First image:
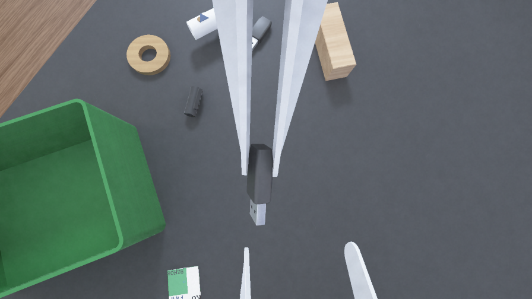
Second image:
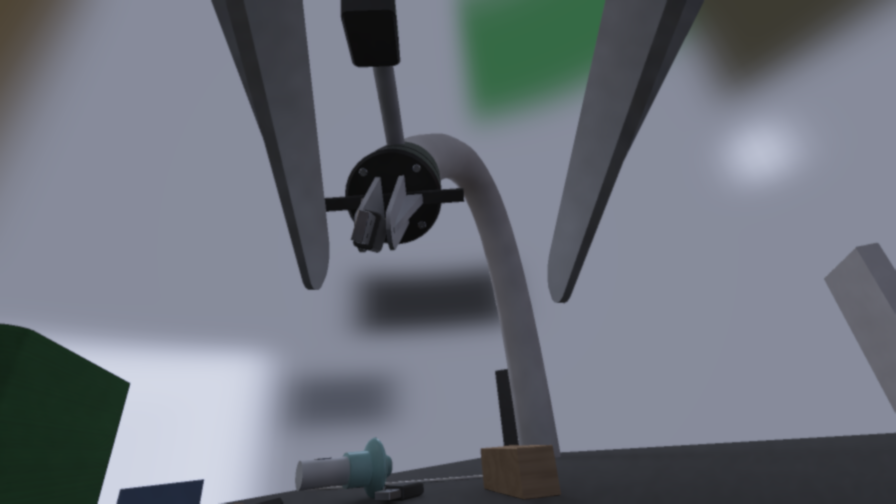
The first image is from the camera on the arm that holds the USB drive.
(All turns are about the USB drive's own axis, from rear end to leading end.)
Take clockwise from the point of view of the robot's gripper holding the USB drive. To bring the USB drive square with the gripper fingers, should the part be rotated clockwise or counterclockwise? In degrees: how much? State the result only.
clockwise, 19°

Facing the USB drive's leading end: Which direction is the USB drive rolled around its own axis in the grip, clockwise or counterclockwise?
clockwise

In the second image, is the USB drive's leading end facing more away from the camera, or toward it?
toward
